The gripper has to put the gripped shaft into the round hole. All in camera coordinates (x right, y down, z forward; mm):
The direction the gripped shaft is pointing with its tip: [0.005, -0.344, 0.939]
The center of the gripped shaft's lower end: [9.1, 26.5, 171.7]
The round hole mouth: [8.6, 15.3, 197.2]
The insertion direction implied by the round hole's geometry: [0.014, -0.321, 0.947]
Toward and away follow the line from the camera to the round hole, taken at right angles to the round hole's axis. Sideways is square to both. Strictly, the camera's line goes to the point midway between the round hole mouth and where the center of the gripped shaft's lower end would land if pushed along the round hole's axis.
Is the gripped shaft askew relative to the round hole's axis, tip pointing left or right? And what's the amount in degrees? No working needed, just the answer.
0°

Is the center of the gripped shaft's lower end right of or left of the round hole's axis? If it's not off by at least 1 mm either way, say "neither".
neither

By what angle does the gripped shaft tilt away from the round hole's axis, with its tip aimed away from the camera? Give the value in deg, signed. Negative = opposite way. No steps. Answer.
-1

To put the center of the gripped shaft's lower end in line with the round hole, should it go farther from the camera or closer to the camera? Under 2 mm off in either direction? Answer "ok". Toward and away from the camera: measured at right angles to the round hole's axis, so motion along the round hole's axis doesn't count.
Closer
